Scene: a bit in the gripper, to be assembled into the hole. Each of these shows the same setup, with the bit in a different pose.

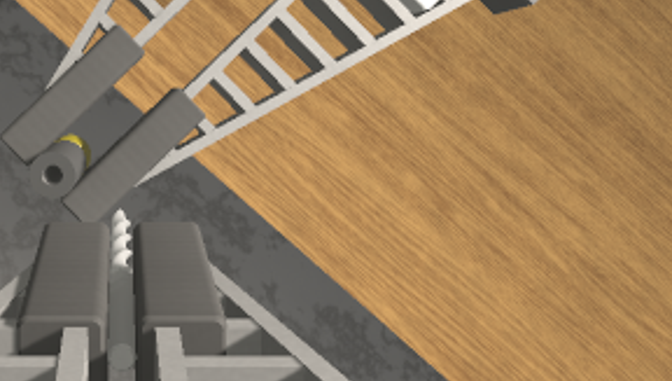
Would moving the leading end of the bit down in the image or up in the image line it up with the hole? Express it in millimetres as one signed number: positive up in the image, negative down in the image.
0.7
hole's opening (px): x=52, y=175
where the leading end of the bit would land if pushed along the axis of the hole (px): x=138, y=180
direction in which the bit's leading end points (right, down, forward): [0.01, -0.15, 0.99]

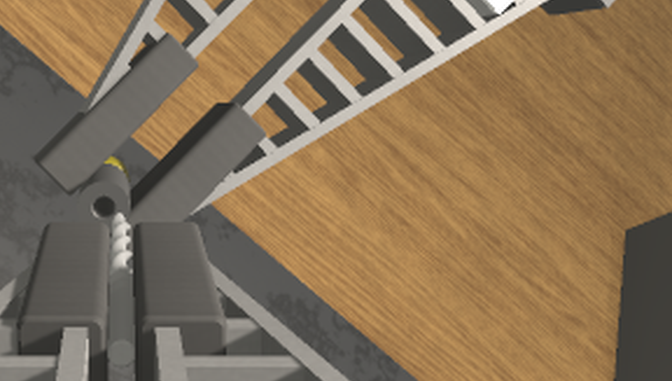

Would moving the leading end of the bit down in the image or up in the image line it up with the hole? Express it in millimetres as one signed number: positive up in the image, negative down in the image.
-0.2
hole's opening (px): x=103, y=207
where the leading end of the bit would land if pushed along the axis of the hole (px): x=120, y=206
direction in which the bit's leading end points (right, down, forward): [0.01, -0.13, 0.99]

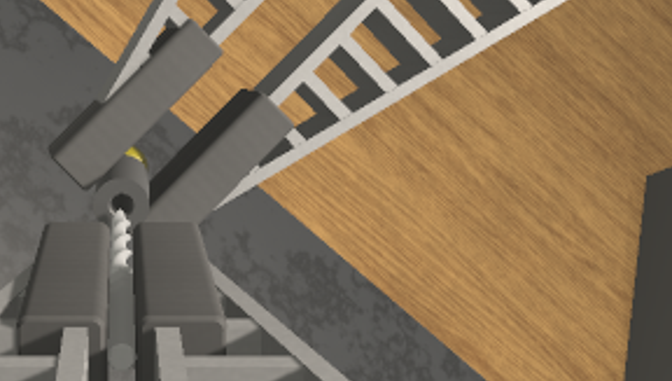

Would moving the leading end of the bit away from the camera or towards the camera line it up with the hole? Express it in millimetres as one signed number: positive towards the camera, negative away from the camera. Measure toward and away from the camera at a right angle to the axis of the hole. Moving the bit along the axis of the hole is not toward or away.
1.9
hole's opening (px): x=121, y=205
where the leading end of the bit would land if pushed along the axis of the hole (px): x=121, y=215
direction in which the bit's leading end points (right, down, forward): [0.01, -0.15, 0.99]

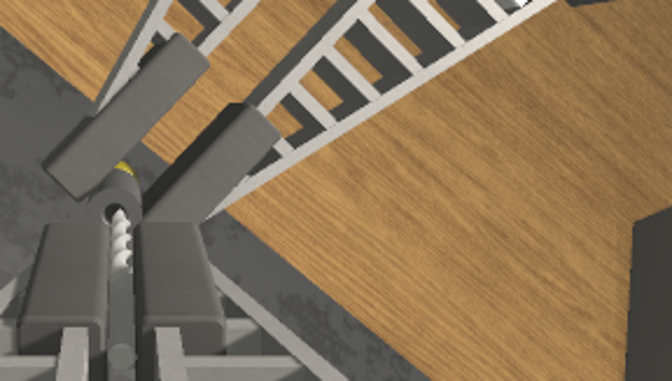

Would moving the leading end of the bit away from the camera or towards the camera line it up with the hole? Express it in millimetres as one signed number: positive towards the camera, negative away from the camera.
-0.3
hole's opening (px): x=114, y=214
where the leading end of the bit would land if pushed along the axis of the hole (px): x=121, y=213
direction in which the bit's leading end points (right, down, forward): [0.01, -0.15, 0.99]

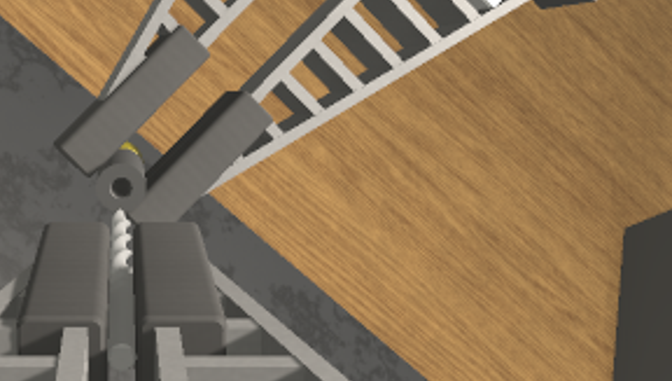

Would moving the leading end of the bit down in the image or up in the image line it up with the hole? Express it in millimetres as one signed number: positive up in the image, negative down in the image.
0.0
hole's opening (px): x=121, y=188
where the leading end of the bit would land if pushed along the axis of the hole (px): x=121, y=188
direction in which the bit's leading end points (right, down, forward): [0.01, -0.15, 0.99]

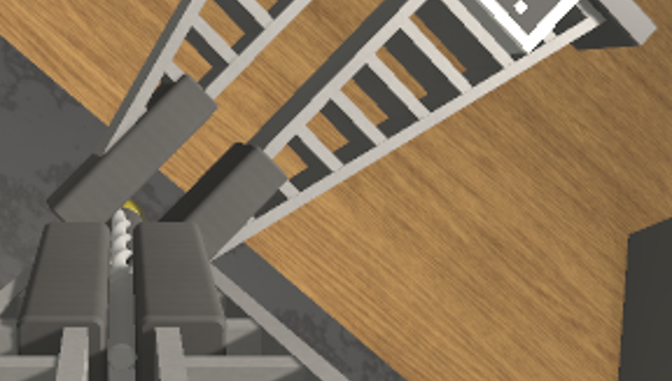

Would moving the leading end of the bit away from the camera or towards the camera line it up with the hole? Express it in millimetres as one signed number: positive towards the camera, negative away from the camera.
-7.8
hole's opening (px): x=120, y=256
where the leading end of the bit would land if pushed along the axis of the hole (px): x=121, y=214
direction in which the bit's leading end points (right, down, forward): [0.01, -0.15, 0.99]
